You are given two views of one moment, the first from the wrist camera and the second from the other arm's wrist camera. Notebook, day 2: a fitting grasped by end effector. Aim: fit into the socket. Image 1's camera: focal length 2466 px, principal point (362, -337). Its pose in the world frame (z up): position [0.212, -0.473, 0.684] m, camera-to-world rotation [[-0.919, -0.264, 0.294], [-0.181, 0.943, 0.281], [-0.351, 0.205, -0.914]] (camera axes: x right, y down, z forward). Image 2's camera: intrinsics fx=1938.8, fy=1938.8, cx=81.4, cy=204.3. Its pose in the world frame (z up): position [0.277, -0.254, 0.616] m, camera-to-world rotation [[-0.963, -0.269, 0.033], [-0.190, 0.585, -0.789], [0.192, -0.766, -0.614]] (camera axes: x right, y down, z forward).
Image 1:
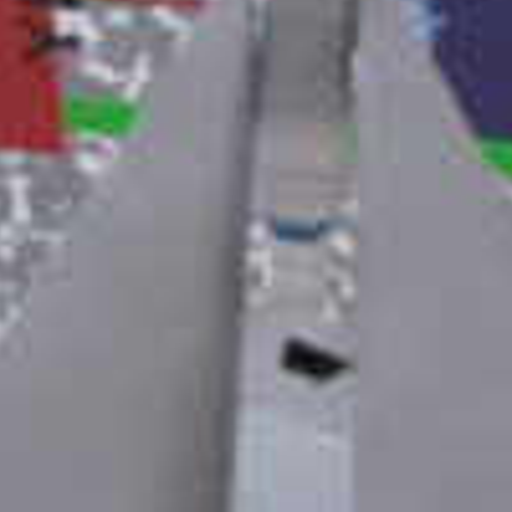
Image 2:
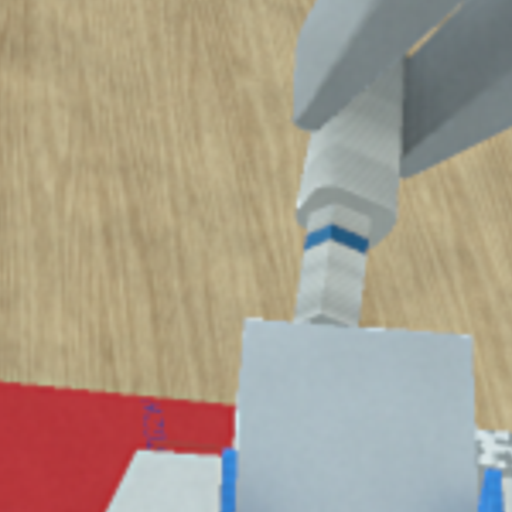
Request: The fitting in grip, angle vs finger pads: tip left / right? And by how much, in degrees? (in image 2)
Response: left, 3 deg

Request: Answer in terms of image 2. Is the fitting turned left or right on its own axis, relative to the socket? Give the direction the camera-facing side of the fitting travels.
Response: right

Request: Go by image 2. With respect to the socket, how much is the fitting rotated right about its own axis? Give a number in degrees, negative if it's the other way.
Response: 24

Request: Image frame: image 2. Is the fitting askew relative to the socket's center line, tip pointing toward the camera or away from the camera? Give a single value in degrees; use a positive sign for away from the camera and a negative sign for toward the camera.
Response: -1

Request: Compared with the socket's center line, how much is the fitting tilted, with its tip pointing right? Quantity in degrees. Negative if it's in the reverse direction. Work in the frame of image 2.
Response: -5

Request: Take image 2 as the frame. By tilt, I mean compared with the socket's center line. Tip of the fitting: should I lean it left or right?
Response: Right.
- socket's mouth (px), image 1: (310, 362)
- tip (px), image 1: (292, 306)
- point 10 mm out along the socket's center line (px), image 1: (307, 260)
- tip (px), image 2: (331, 328)
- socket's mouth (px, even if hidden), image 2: (355, 375)
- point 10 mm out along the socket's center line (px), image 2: (356, 271)
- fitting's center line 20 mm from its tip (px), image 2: (355, 142)
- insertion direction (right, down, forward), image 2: [-0.10, 0.76, -0.64]
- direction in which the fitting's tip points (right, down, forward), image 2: [-0.18, 0.75, -0.64]
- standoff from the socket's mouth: 4 mm
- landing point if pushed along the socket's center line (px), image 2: (330, 376)
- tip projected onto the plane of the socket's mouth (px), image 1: (293, 351)

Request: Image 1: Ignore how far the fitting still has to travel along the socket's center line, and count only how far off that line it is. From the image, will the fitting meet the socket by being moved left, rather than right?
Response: No

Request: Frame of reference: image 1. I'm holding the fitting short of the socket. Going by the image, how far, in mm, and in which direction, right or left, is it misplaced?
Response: 1 mm, left
